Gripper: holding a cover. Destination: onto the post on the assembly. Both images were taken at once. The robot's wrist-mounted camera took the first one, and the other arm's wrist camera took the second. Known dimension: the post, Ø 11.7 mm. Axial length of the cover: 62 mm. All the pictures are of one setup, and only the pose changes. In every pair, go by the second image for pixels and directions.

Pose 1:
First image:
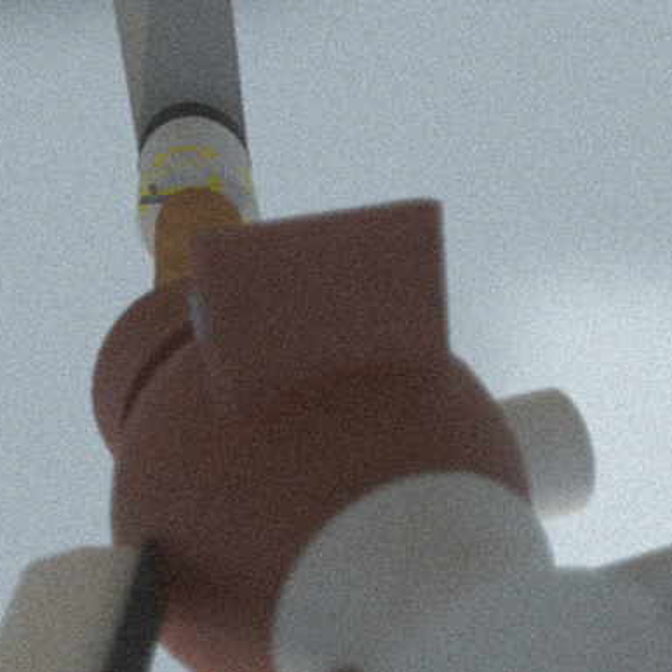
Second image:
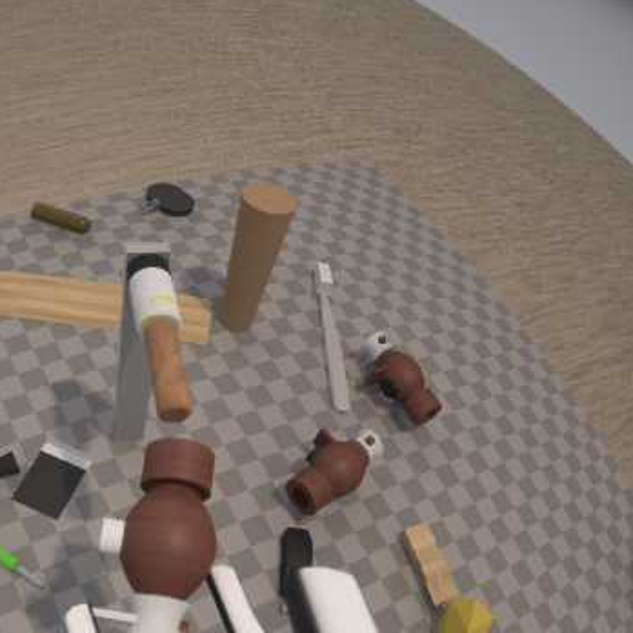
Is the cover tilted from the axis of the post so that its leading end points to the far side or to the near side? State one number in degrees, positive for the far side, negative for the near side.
-4.6

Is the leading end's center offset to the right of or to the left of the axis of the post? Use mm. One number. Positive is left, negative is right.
0
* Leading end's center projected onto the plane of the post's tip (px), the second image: (174, 418)

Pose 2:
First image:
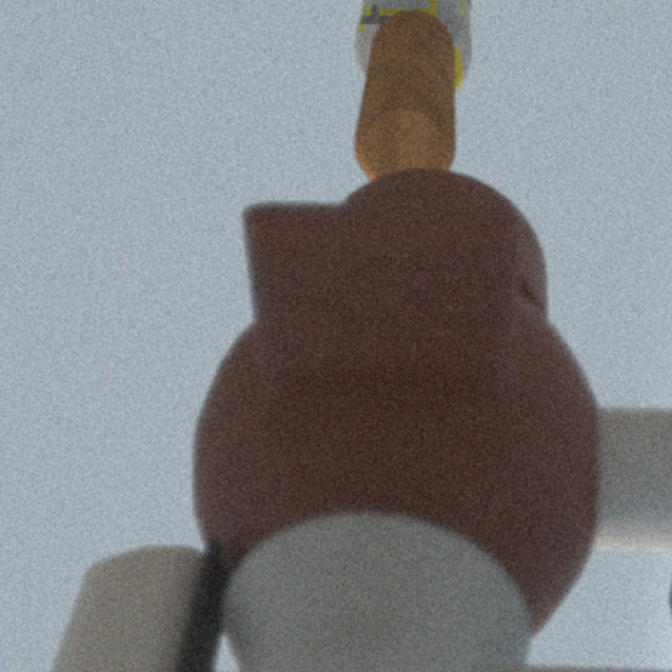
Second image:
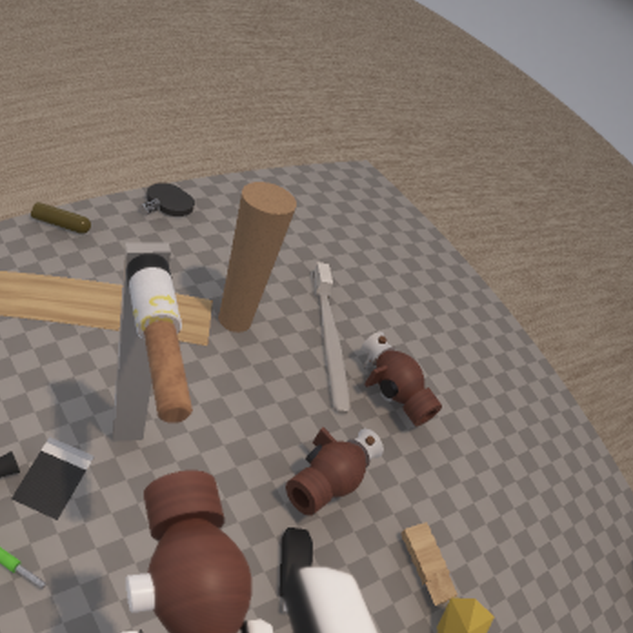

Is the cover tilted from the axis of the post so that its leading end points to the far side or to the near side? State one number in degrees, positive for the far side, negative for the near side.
-0.8

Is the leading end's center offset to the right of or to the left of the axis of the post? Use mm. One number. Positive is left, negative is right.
3
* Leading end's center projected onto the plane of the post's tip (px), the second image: (166, 411)

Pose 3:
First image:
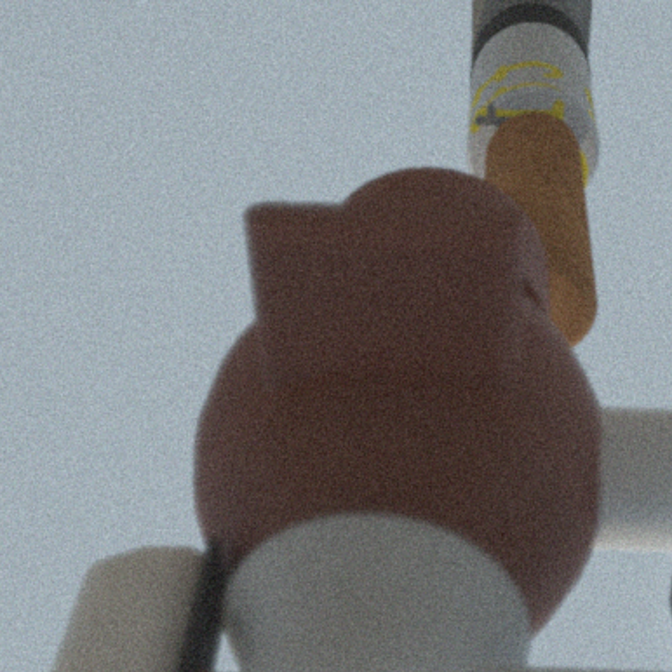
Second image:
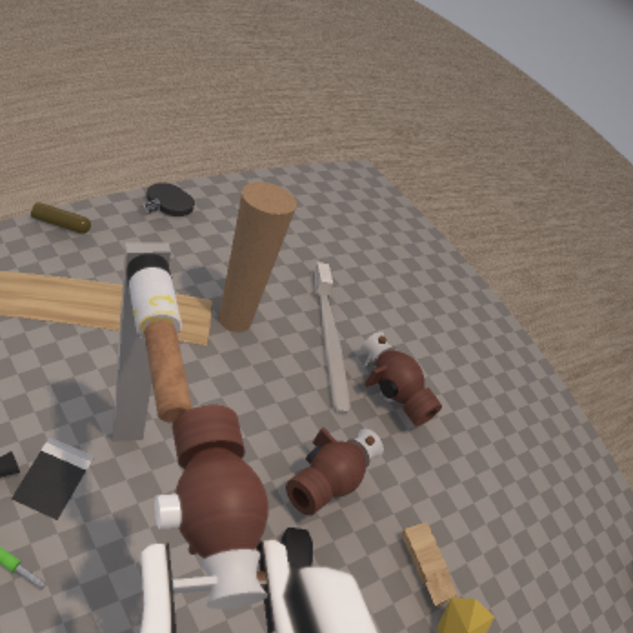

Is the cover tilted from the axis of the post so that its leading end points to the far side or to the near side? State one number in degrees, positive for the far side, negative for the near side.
-2.6

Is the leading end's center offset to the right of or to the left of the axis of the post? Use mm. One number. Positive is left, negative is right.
-9
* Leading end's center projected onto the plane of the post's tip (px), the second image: (204, 420)

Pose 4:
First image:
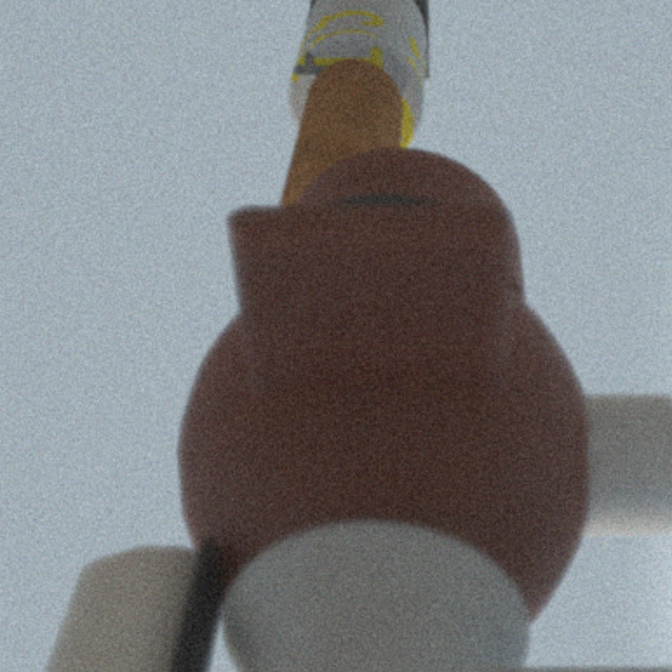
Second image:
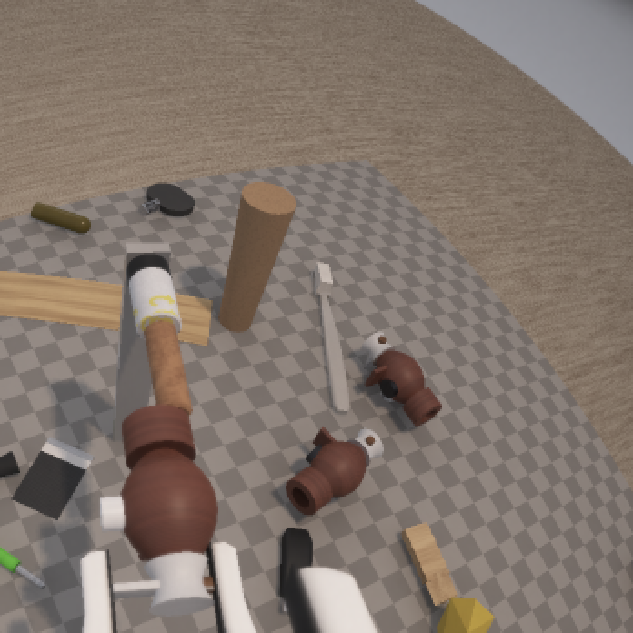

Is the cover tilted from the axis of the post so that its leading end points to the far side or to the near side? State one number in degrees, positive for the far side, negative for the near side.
0.0

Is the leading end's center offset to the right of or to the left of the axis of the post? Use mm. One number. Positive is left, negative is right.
7
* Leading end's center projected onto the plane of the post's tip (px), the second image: (154, 417)

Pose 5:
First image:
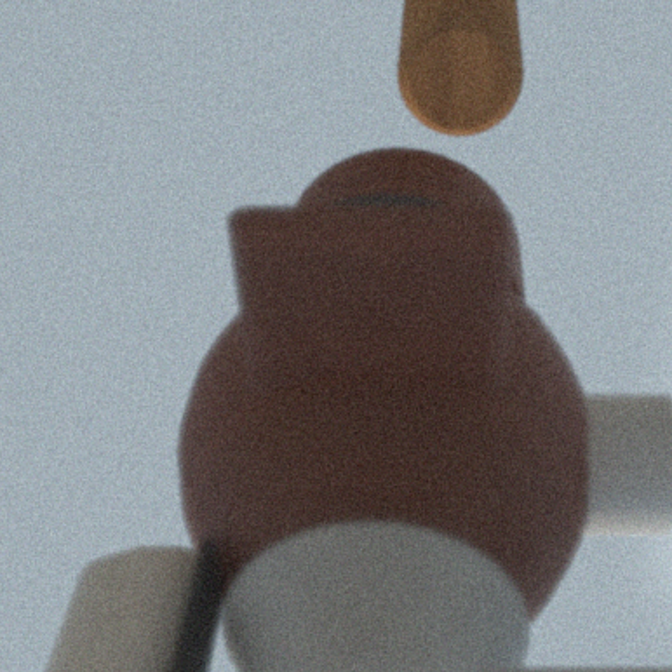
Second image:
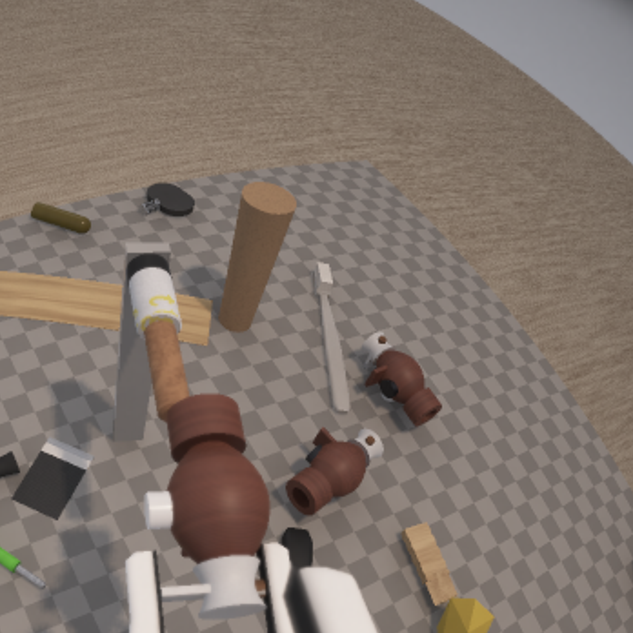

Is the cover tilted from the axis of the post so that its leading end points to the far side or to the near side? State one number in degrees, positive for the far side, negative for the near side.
-3.3

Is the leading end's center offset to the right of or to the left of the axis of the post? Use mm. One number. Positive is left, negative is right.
-9
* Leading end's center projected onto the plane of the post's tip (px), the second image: (197, 390)

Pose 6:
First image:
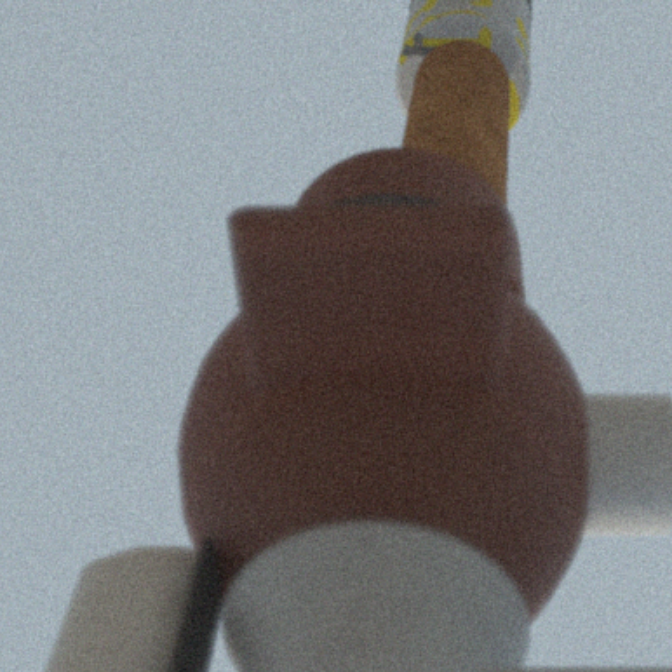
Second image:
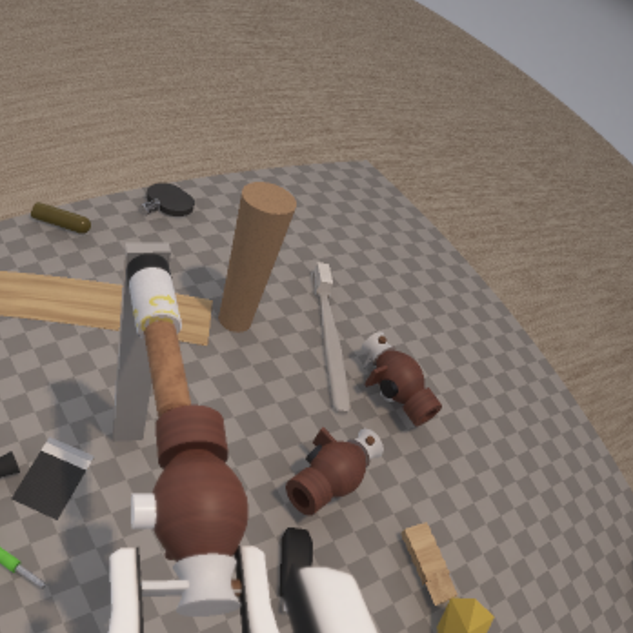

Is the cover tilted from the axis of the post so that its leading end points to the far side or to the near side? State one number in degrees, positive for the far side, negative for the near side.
-0.1

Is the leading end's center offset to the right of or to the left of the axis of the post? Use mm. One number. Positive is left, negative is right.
-4
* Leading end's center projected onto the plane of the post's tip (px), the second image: (187, 413)
